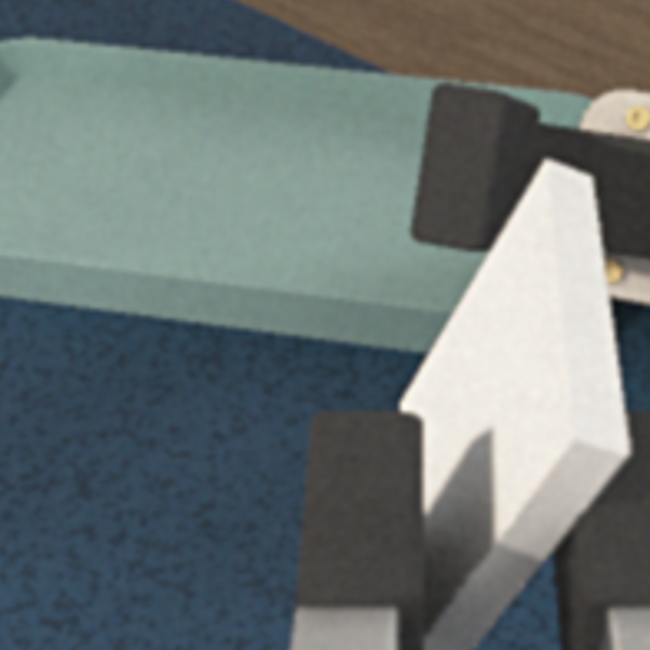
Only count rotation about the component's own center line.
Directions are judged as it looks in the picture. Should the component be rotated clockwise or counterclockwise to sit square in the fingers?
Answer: Counterclockwise

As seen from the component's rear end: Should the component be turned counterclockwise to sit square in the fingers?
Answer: Yes

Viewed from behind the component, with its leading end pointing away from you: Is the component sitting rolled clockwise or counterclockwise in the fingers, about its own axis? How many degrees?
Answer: 23.8° clockwise
